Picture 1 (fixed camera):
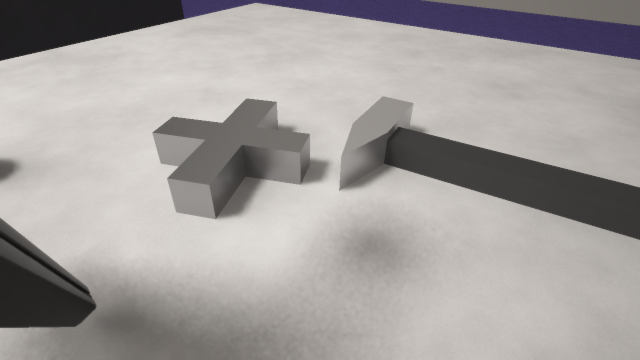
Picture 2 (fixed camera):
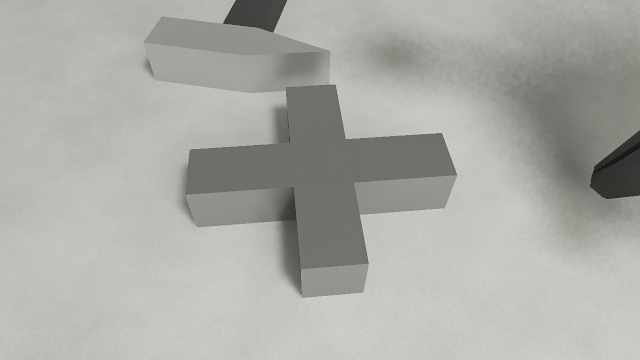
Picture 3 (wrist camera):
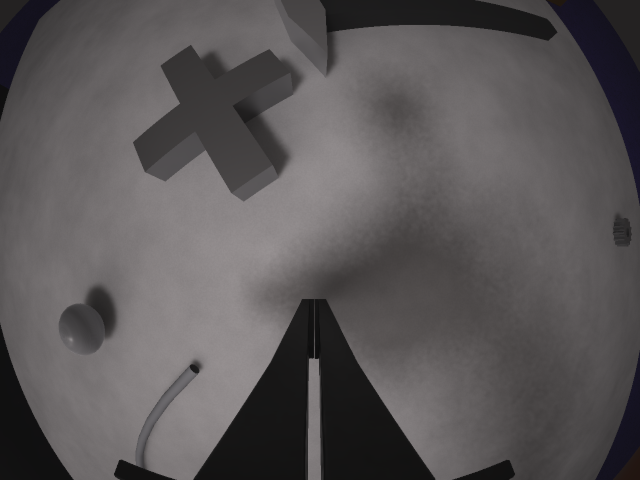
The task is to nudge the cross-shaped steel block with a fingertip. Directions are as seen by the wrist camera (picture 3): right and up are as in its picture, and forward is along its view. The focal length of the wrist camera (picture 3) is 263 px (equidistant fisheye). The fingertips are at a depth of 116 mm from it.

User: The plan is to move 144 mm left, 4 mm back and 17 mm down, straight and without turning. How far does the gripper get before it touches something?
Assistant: About 115 mm

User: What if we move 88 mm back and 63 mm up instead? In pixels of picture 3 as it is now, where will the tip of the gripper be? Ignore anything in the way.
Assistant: (301, 5)
